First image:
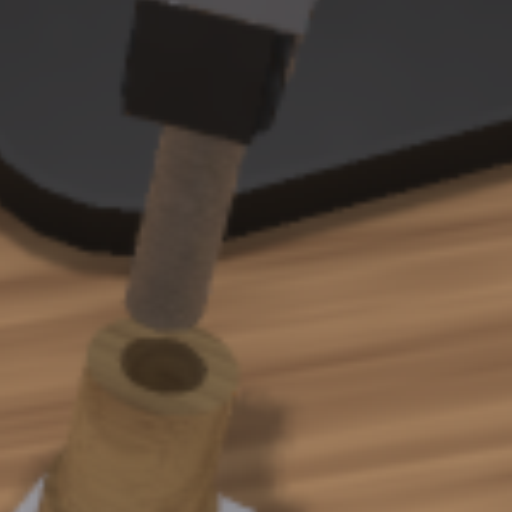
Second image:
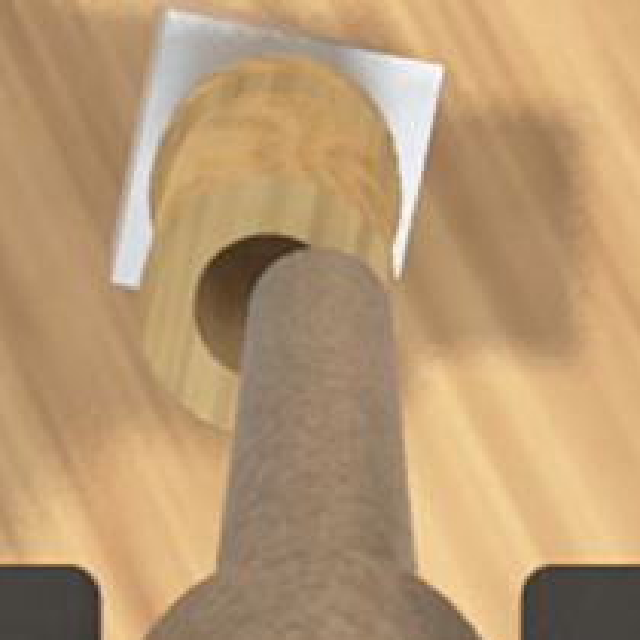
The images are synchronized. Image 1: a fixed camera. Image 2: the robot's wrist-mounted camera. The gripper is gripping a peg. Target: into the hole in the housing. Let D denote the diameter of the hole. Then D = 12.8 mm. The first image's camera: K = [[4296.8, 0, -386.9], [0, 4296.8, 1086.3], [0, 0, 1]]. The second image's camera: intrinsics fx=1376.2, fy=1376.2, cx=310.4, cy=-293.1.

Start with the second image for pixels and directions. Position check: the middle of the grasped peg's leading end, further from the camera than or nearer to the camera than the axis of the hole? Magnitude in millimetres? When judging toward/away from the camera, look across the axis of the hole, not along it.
2.3 mm nearer
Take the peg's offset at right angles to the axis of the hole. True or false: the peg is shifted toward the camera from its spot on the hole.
True
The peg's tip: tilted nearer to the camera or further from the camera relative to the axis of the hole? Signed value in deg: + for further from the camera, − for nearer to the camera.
0
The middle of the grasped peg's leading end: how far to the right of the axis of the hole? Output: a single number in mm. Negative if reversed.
4.3
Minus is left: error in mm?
4.3 mm
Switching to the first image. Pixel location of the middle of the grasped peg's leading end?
(164, 305)
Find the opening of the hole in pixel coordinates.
(163, 365)
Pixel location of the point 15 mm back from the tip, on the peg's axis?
(183, 222)
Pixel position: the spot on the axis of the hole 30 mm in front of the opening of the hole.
(203, 197)
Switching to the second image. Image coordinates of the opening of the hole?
(268, 306)
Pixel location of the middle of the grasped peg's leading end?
(320, 319)
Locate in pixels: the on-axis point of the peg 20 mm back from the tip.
(318, 462)
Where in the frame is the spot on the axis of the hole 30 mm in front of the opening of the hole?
(253, 523)
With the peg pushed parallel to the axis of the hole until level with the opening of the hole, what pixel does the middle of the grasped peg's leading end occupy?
(319, 281)
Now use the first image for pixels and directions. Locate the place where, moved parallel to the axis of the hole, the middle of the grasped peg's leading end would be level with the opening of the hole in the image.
(155, 343)
